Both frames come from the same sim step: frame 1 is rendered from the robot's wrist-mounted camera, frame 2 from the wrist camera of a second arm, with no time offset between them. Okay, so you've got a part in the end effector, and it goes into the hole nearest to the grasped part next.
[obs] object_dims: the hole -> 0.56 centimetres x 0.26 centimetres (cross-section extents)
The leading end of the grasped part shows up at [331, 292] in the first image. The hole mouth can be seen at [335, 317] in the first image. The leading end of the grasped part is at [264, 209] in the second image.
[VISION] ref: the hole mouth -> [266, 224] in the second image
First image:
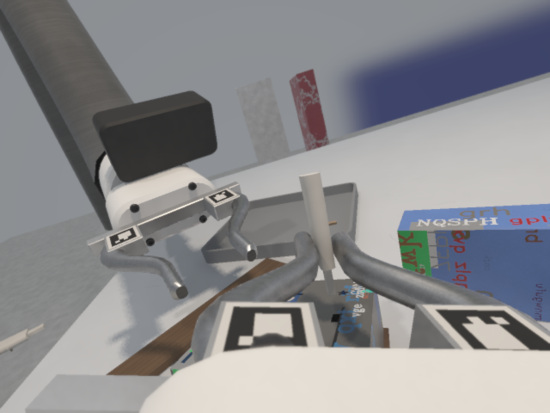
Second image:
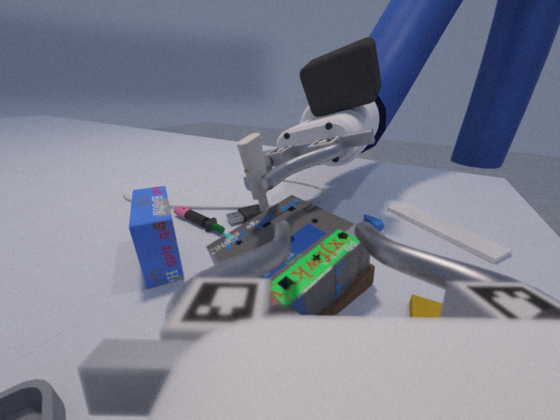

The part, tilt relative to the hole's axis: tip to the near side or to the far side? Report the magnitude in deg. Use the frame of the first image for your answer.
0.0°
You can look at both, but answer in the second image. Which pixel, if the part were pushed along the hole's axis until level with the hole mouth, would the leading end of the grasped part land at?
[268, 223]
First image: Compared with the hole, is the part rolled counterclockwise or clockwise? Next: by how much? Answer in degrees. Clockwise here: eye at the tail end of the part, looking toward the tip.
Can't tell exactly from this view: probably between 7.0° counterclockwise and 37.0° counterclockwise. I'd look again from closer, or from another side.
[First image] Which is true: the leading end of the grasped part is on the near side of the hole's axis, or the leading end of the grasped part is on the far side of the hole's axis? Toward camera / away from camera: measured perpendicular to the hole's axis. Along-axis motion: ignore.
near side
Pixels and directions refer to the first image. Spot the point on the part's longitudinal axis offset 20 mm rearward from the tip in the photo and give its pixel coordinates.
[320, 237]
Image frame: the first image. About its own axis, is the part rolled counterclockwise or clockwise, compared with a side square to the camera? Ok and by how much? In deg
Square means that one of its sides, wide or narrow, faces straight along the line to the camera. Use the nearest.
Unclear from this view: somewhere between 15.0° clockwise and 15.0° counterclockwise. I'd look again from closer, or from another side.
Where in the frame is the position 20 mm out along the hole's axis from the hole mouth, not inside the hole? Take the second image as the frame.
[260, 196]
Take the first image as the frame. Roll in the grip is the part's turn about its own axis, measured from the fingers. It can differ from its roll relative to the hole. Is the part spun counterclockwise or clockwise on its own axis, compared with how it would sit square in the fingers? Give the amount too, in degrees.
Unclear from this view: probably between 13.0° clockwise and 18.0° counterclockwise. A closer look or another angle would help.
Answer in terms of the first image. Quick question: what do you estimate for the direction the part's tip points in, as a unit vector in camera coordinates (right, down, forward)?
[0.21, 0.97, 0.14]
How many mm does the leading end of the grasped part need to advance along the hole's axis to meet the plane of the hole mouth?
10.4 mm
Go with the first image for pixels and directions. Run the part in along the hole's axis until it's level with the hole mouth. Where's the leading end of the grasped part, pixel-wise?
[336, 320]
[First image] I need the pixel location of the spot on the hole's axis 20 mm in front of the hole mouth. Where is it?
[325, 264]
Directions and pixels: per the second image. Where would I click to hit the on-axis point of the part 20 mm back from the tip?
[257, 178]
